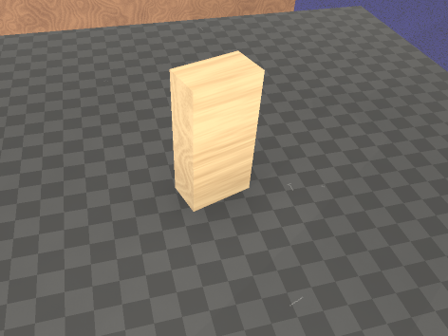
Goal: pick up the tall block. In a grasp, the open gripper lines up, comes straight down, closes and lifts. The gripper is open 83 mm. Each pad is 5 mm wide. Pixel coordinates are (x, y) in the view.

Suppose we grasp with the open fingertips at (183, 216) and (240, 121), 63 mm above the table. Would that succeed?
No.
